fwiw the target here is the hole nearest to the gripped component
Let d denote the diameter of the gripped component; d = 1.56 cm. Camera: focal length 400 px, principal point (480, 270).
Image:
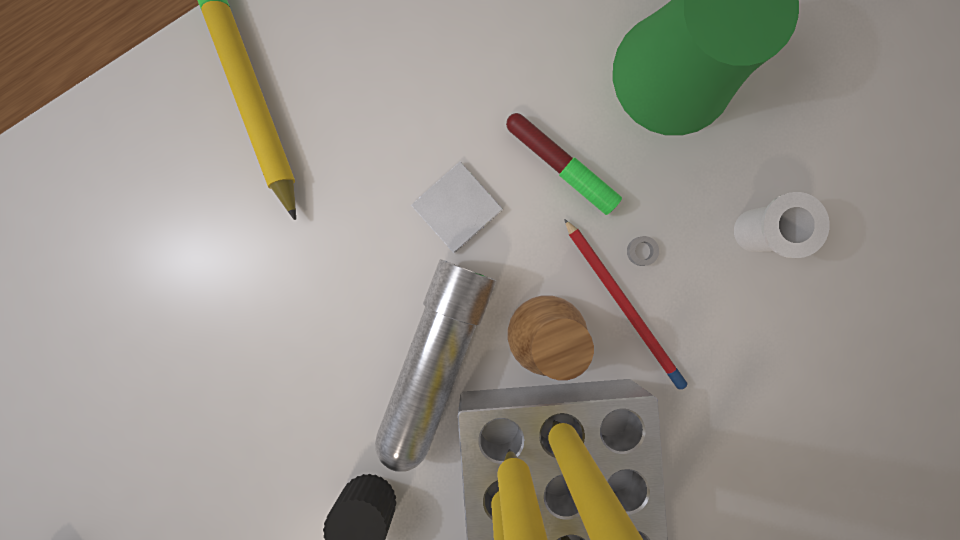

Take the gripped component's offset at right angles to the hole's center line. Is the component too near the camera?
No
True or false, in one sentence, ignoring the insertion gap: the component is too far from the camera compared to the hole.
True, it is too far from the camera.
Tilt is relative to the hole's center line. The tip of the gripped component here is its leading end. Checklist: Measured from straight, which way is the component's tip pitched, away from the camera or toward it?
The tip is pitched 2° toward the camera.
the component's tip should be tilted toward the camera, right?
no
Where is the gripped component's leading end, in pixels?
(509, 450)
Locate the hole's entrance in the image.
(501, 440)
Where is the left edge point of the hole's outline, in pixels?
(480, 444)
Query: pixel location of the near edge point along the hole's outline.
(497, 420)
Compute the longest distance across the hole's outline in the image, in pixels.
42
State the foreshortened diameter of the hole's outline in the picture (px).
42
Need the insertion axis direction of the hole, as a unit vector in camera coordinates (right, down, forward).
[-0.01, 0.00, 1.00]
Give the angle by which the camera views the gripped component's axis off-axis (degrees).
27
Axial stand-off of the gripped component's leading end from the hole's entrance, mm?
2.3 mm
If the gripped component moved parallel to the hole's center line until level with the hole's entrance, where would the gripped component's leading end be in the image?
(509, 448)
